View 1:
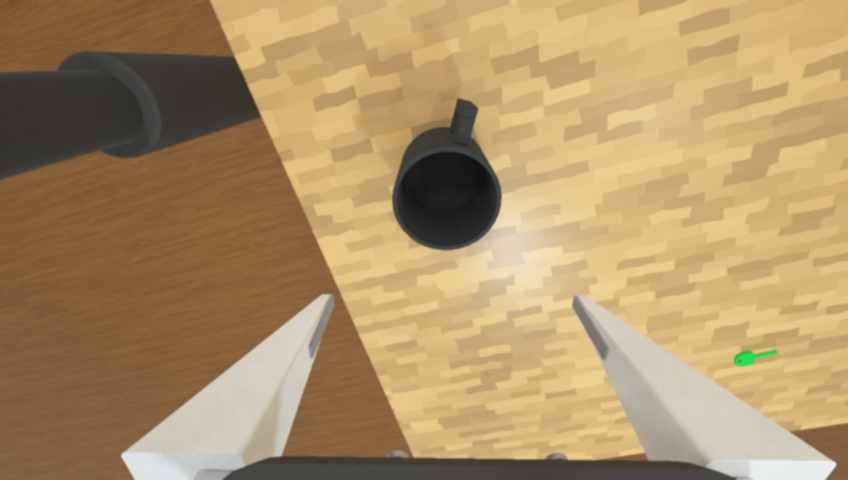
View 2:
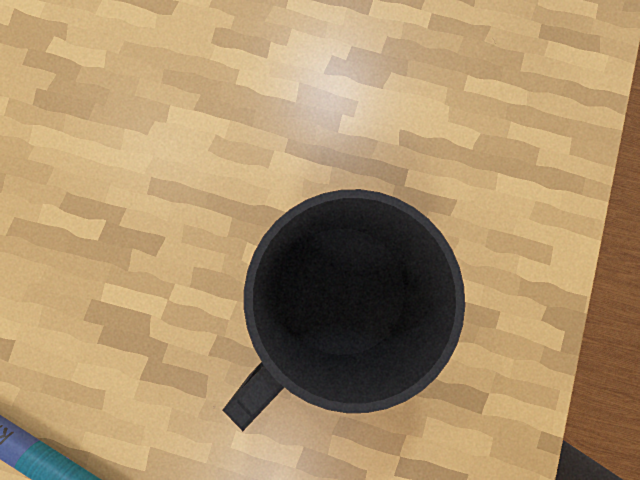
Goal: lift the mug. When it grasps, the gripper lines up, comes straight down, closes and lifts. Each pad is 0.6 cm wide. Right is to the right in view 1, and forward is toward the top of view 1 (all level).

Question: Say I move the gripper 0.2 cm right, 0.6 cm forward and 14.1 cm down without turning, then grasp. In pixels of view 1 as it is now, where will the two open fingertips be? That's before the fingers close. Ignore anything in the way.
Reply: (377, 189) and (513, 189)

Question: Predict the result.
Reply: It's held firmly, and lifts cleanly.

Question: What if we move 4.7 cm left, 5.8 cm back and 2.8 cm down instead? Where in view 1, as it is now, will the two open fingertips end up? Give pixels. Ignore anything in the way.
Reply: (277, 351) and (458, 353)

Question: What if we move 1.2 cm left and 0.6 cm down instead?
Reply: (311, 291) and (542, 293)

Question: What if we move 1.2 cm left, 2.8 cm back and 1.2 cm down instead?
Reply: (321, 330) and (530, 331)

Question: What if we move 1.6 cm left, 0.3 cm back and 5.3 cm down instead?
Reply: (329, 250) and (512, 250)

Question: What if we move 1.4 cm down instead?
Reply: (340, 283) and (562, 284)

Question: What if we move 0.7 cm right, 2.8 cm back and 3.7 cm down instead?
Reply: (365, 302) and (552, 303)

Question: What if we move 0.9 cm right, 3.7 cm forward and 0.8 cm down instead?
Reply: (349, 218) and (602, 218)

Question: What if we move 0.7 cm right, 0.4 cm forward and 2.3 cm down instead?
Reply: (356, 266) and (571, 267)
